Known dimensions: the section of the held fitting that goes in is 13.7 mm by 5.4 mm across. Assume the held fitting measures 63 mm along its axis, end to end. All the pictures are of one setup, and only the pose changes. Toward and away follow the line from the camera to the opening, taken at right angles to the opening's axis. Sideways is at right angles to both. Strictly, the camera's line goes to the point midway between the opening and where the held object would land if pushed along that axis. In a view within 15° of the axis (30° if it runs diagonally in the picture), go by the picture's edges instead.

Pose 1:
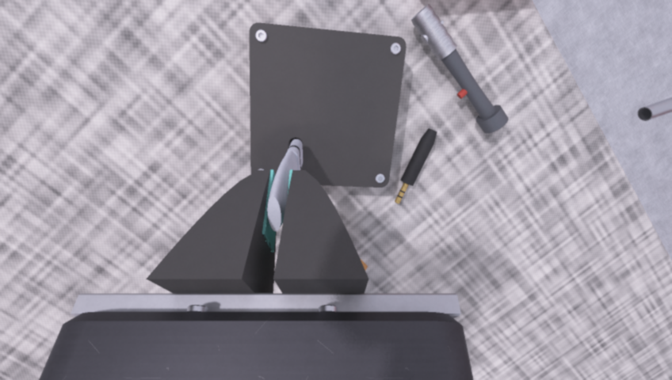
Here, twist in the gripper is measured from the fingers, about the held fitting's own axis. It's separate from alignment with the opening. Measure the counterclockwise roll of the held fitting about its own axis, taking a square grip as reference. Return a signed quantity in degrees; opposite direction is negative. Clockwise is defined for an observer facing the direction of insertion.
0.1
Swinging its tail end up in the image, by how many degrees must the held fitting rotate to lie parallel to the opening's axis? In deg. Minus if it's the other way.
6.7
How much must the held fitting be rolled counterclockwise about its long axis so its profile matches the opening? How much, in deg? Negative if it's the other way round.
-4.6
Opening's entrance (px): (295, 152)
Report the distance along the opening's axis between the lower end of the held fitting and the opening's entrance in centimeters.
Hard to tell when looking along the axis: probably 0 to 1.3 cm. A side view would help.

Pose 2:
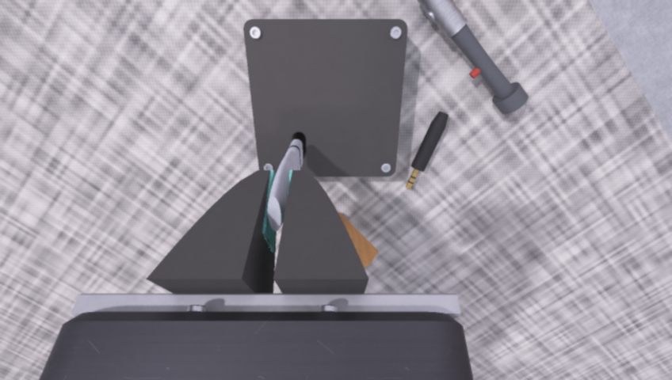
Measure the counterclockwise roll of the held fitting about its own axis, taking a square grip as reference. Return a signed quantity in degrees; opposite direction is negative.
0.0
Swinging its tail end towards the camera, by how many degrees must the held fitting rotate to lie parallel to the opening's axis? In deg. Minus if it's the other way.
0.0
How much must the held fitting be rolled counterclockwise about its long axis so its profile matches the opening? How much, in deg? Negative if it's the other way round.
0.0
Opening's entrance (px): (299, 146)
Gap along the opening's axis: 1.0 cm

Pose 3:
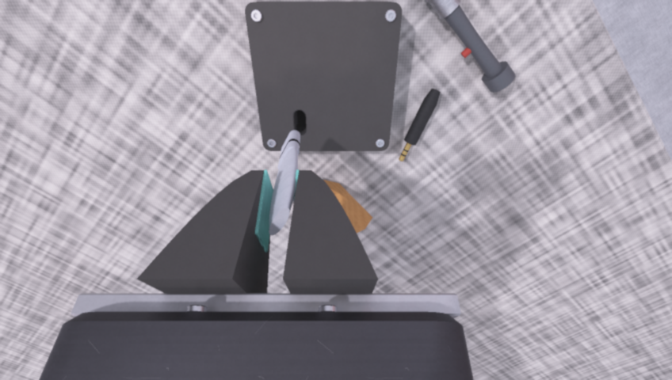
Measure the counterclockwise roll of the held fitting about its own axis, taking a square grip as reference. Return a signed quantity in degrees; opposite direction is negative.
-30.5
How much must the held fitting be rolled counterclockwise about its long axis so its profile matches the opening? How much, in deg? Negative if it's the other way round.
30.5
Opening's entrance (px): (300, 123)
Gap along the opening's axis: 2.8 cm

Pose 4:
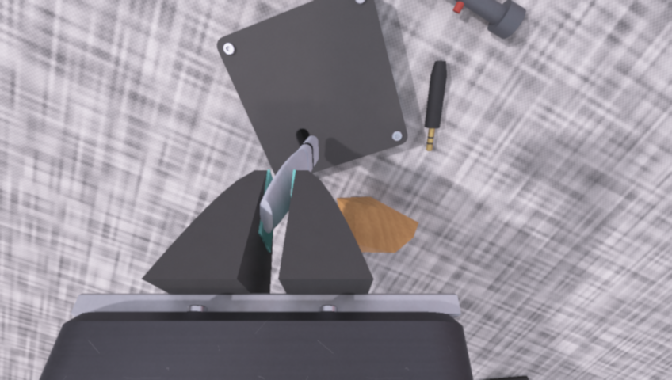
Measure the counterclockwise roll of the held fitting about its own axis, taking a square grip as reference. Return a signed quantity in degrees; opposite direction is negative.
0.3
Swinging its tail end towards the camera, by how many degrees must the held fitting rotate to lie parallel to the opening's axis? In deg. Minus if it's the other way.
5.6
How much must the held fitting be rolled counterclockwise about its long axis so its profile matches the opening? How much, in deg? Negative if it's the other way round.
18.9
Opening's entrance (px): (305, 142)
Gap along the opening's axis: 1.1 cm

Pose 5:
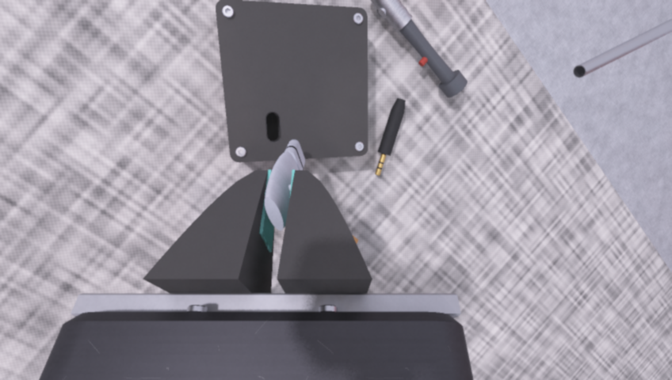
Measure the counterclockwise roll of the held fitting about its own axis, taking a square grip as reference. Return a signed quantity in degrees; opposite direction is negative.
16.5
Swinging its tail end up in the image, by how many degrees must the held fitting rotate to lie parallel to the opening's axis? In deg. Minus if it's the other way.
12.8
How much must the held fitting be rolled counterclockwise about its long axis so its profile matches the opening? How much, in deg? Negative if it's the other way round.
-16.5
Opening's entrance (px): (273, 127)
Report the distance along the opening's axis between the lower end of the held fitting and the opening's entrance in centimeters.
Hard to tell when looking along the axis: probably 0.1 to 1.9 cm. A side view would help.

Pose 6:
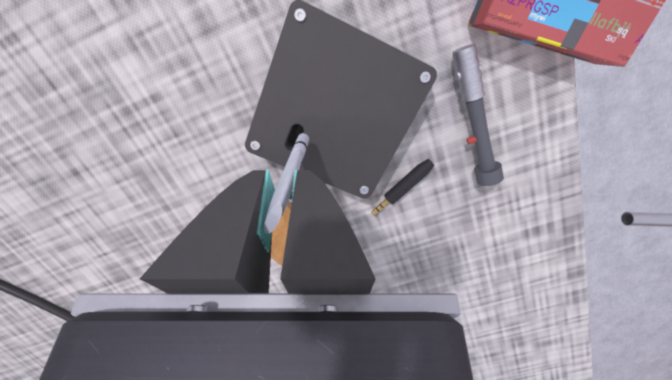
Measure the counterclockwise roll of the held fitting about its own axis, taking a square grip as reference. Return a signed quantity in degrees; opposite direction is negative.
-25.6
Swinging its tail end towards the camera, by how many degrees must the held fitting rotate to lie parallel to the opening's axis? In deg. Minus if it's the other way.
4.3
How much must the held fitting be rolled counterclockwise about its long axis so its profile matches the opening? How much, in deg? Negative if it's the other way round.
1.7
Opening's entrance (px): (294, 137)
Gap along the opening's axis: 1.0 cm
